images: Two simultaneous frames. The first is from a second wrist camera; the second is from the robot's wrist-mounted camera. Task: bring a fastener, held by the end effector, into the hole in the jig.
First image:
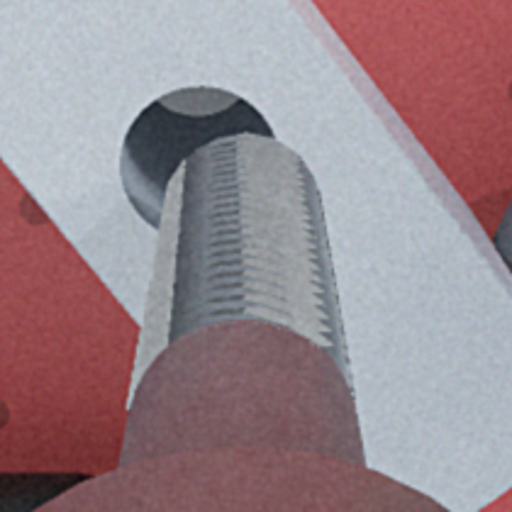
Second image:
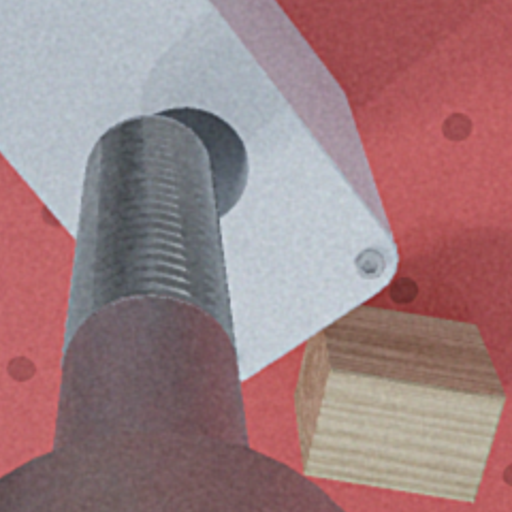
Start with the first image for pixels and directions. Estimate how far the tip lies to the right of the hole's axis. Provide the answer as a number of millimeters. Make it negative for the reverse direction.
5.3
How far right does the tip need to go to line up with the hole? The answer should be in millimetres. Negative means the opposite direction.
-5.3
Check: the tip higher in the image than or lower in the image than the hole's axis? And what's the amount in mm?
3.1 mm lower
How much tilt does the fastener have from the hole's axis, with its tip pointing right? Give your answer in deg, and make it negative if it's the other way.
2
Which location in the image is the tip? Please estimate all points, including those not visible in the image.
(243, 209)
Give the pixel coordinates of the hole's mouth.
(200, 164)
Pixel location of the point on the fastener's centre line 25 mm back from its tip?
(243, 275)
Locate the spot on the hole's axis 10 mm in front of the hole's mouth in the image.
(200, 184)
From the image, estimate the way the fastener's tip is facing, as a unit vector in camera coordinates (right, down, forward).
[-0.02, -0.19, 0.98]
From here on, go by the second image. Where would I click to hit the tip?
(149, 173)
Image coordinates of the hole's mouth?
(184, 168)
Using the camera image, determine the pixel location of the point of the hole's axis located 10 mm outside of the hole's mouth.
(183, 191)
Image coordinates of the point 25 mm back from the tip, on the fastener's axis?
(149, 236)
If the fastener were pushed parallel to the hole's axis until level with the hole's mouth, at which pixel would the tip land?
(151, 150)
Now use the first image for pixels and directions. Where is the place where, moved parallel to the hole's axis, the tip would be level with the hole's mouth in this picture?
(241, 187)
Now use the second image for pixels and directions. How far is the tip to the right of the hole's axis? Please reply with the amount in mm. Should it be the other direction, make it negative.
-5.5
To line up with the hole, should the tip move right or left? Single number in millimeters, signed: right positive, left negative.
5.5
